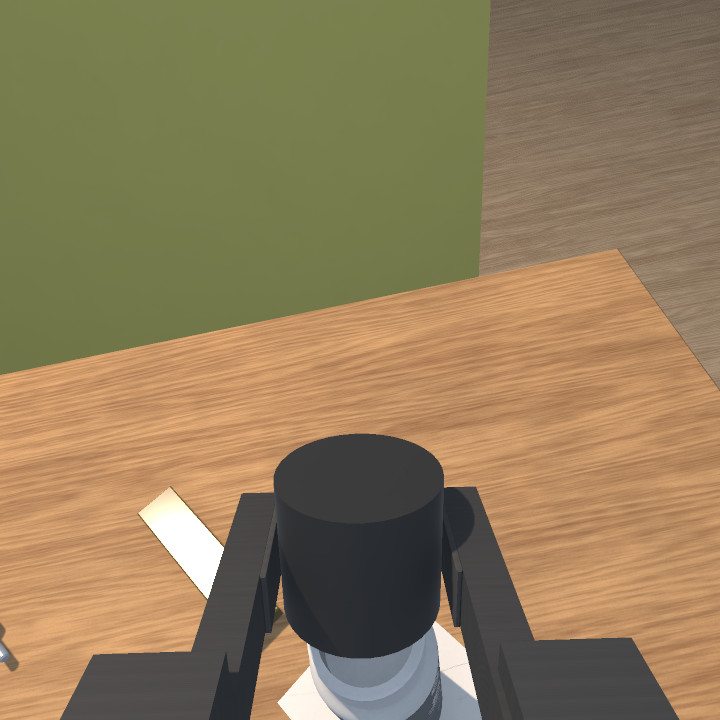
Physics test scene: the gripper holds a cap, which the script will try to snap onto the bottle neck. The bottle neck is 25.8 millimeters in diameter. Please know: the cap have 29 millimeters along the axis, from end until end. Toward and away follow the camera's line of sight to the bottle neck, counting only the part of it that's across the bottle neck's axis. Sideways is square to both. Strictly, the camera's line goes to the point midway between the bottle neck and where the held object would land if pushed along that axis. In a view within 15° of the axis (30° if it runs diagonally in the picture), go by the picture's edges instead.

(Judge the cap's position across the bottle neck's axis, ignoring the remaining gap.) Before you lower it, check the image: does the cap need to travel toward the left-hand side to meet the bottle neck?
Yes

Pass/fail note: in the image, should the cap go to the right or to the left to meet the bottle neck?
To the left

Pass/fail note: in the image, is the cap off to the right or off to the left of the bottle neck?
Off to the right

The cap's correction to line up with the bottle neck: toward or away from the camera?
Toward

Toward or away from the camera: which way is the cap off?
Away from the camera

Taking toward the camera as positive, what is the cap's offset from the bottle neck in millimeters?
-3.8 mm

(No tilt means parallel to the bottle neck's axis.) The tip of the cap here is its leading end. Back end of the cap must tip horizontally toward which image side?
Left

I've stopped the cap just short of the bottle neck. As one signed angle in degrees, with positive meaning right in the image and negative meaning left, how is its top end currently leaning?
16°

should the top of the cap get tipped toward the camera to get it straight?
yes
